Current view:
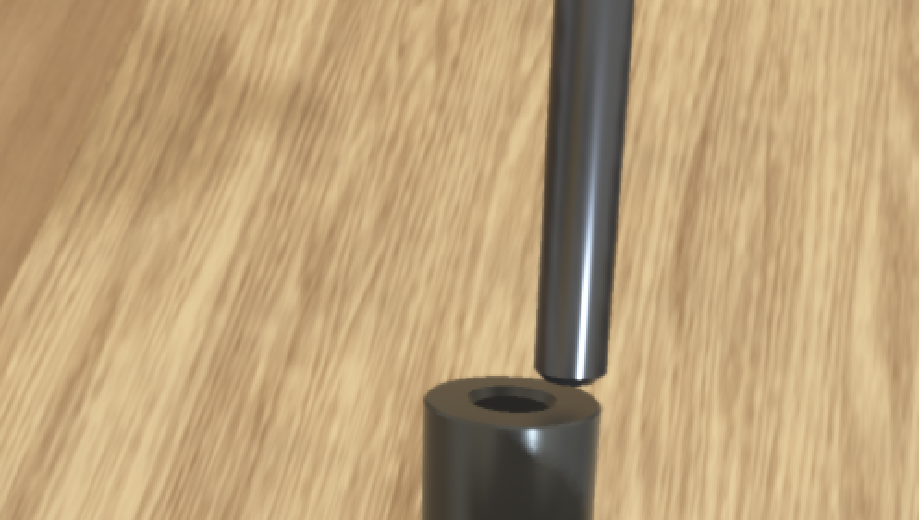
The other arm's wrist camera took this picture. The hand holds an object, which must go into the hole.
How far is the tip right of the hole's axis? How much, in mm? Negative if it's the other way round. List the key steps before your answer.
Tip at (569, 379), hole at (511, 398)
Gap along the axis ≈ 3.0 mm
Pushed straight in, it lands at (568, 401)
Its miss has a component of 56.7 px right
Scale that way ≈ 7.77 px/mm
Offset = 56.7 / 7.77 = 7.3 mm
So: 7.3

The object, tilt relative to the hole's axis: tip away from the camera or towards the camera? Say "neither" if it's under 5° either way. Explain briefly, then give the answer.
If it were straight, the object would be seen about 75° from end-on
It's seen about 75° from end-on
Its tail end leans 75 - 75 = 0°
So: neither

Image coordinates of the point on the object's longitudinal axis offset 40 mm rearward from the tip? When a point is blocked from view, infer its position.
(590, 50)

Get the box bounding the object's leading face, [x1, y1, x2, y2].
[543, 372, 595, 386]

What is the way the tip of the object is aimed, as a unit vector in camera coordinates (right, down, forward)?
[-0.01, 0.97, 0.25]

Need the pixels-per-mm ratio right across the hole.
7.7
